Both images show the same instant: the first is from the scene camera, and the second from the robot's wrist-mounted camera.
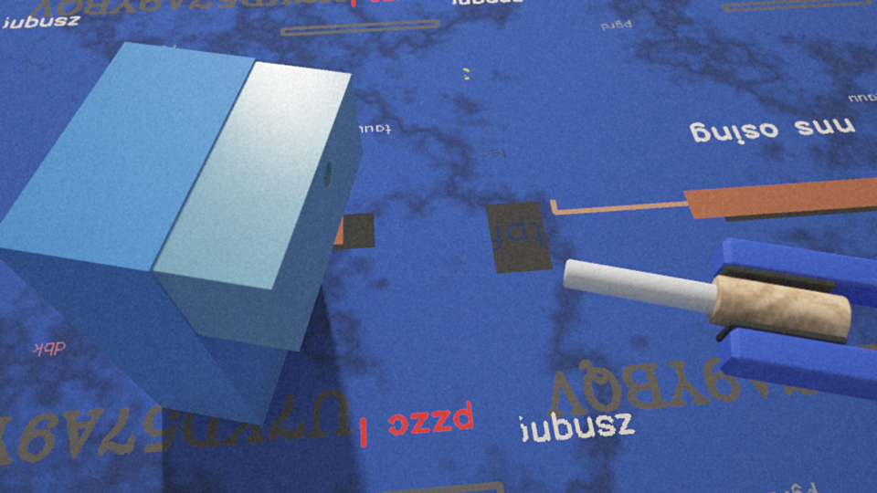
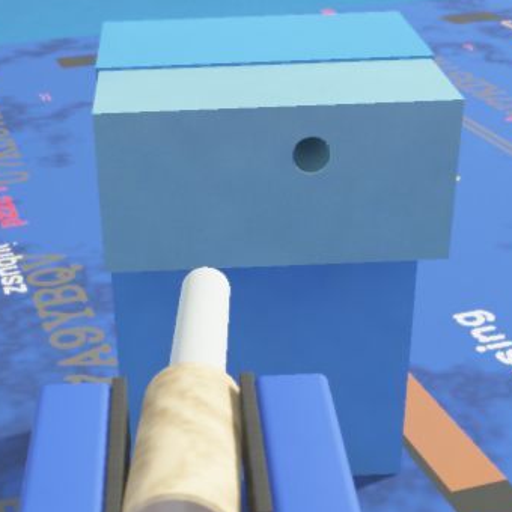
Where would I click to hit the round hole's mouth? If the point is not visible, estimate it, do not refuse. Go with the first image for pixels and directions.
[328, 174]
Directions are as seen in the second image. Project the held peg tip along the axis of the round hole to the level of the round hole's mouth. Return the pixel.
[192, 133]
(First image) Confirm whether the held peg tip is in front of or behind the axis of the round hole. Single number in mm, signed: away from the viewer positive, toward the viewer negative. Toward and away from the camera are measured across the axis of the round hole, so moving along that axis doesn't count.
-20.5
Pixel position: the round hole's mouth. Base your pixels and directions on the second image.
[311, 155]
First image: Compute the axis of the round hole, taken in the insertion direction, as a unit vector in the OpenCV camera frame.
[-0.98, -0.15, 0.09]
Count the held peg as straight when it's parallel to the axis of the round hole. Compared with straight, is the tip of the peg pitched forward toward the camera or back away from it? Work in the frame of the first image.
The tip is pitched back away from the camera.
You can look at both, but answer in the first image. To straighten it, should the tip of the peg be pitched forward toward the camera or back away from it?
The tip should be pitched forward toward the camera.
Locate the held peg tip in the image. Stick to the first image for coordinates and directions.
[564, 272]
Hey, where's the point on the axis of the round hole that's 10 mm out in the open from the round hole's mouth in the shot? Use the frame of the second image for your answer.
[317, 171]
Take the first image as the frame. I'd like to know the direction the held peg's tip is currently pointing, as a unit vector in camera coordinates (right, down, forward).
[-0.96, -0.17, 0.20]
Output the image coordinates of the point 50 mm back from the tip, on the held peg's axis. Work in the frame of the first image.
[761, 308]
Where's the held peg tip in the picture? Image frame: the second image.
[205, 288]
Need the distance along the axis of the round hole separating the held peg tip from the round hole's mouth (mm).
74.3 mm
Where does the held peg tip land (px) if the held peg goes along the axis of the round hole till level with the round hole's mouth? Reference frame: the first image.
[300, 232]
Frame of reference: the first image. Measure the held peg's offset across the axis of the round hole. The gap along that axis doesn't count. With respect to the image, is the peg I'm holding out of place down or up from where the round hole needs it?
down
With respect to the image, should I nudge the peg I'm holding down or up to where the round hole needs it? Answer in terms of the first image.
up
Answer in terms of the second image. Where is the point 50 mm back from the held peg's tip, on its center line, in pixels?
[188, 452]
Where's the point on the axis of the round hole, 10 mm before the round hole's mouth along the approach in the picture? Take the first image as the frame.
[359, 179]
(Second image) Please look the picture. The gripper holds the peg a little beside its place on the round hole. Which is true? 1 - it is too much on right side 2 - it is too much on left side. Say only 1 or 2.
2
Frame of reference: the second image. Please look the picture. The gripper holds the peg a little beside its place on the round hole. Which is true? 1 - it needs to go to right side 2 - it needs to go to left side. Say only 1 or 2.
1
